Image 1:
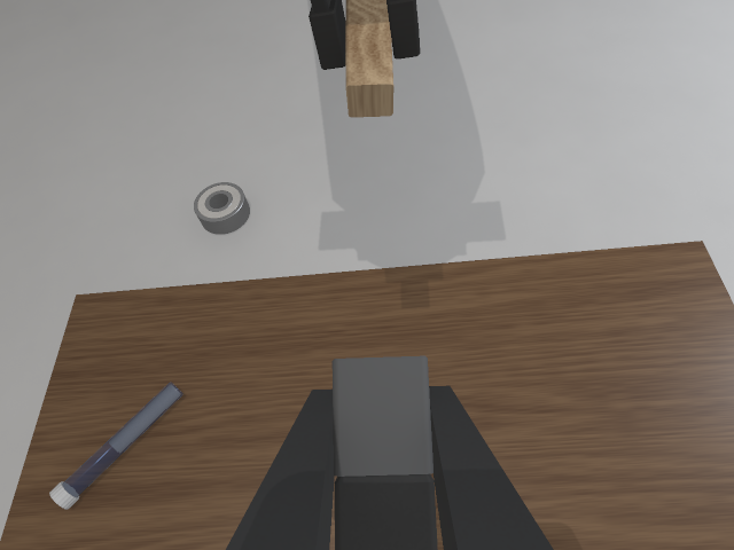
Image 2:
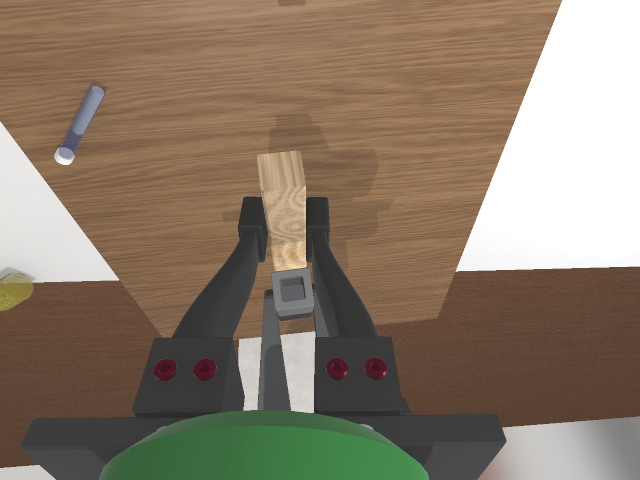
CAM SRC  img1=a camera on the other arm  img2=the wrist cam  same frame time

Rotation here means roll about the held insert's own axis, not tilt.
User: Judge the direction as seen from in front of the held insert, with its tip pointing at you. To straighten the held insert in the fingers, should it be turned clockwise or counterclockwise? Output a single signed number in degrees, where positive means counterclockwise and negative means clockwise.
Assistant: 8

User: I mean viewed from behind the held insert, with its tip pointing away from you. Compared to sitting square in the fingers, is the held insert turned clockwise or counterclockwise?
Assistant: Counterclockwise

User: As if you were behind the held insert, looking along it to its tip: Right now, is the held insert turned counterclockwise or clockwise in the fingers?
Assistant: Counterclockwise
